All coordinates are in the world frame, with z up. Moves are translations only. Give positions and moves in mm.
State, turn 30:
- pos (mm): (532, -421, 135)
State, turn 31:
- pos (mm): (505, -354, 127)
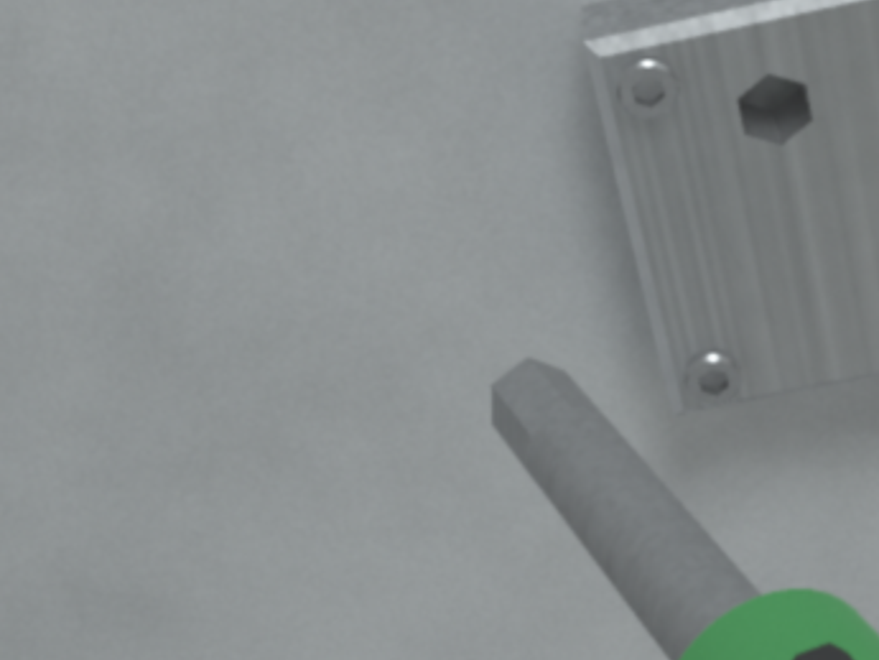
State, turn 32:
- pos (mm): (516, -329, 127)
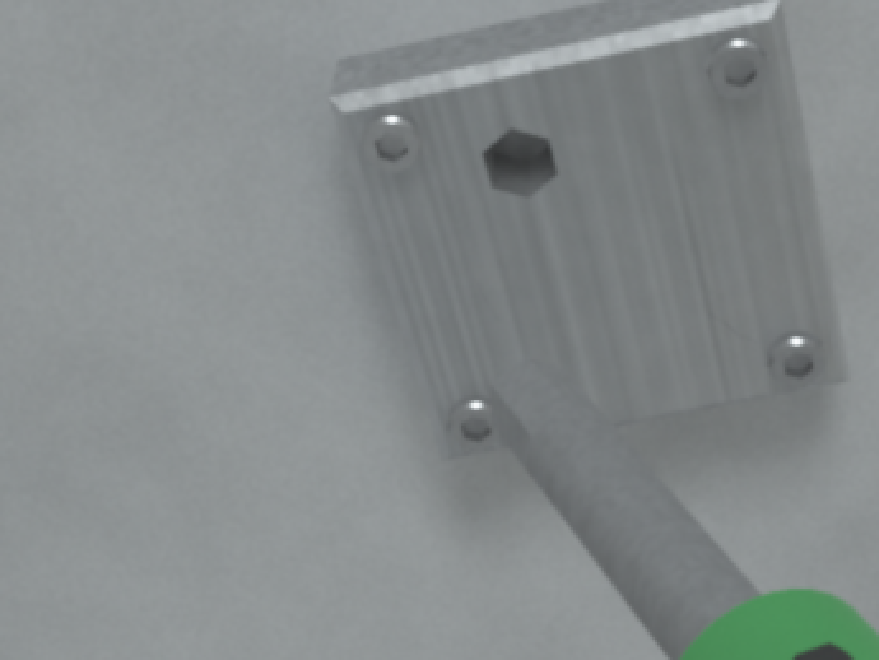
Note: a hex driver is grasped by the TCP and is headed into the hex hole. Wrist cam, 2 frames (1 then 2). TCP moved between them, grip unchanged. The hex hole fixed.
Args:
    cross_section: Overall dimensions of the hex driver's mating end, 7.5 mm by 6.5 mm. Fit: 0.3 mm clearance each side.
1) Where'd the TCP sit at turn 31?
(505, -354, 127)

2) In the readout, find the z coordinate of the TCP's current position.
127

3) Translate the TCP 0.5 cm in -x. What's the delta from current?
(-5, 0, 0)

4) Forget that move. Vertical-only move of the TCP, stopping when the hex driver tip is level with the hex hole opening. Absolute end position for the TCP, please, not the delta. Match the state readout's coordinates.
(516, -329, 81)
